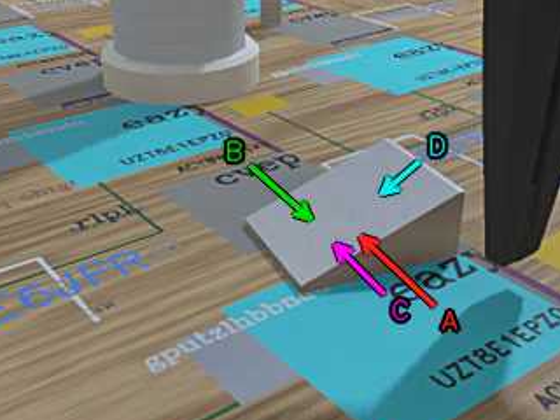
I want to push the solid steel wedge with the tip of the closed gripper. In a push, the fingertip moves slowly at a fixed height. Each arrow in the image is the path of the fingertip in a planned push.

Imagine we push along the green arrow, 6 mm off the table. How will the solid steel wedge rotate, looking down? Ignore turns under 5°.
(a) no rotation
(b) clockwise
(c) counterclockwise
c
